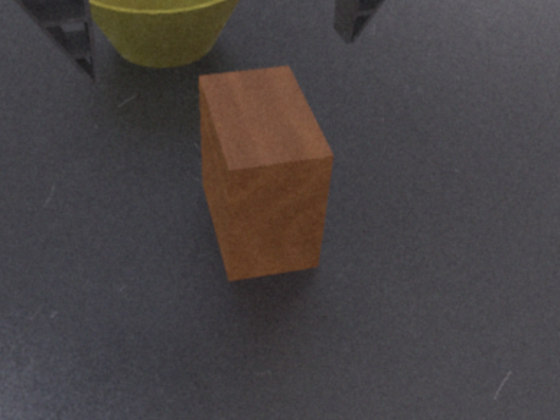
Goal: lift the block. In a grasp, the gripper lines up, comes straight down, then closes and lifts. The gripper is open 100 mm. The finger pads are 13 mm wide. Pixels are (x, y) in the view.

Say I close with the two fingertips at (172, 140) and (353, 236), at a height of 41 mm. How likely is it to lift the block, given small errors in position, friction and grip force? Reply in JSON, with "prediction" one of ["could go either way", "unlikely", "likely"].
{"prediction": "could go either way"}
